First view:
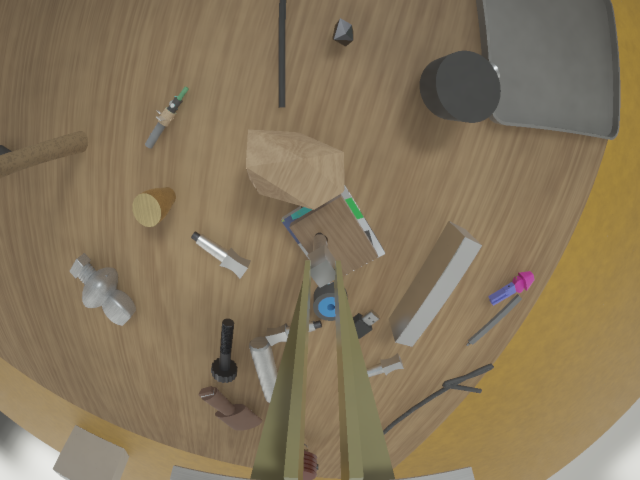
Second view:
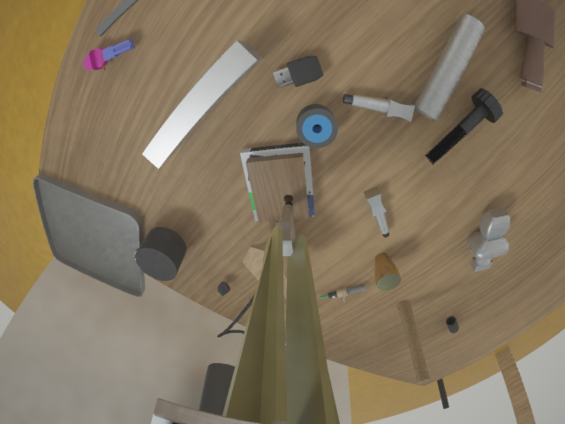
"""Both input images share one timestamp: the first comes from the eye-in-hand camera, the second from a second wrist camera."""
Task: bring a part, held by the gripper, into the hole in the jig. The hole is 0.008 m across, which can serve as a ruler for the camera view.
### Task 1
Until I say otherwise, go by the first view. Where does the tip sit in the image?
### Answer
(319, 236)
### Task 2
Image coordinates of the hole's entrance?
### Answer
(322, 239)
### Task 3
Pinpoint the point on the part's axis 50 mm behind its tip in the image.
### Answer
(323, 271)
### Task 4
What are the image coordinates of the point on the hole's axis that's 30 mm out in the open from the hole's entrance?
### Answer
(322, 259)
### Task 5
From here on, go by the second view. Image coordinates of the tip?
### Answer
(289, 205)
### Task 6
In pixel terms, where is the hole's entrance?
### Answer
(288, 198)
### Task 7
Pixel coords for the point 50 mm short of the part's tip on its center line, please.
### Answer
(283, 245)
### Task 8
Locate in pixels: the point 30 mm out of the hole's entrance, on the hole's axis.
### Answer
(287, 220)
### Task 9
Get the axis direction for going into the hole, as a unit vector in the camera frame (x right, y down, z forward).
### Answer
[0.04, -0.58, 0.81]
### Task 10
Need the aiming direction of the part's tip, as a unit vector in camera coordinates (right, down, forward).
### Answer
[0.09, -0.57, 0.82]
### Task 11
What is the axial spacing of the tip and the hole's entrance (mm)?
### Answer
2.6 mm
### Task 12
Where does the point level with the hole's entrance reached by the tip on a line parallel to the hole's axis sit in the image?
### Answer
(289, 203)
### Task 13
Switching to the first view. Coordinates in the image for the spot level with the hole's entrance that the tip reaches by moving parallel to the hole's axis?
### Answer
(319, 235)
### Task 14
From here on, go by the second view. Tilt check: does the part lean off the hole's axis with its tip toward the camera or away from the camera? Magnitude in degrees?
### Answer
Away, 1°
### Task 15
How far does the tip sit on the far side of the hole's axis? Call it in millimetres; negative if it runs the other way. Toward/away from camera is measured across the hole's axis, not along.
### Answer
4.4
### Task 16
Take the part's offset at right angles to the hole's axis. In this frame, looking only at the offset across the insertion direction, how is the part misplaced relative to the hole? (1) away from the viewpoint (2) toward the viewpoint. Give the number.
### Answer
1
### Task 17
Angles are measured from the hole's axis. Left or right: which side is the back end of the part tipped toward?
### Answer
Left
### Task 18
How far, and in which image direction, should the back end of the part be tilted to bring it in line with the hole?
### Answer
3° to the right
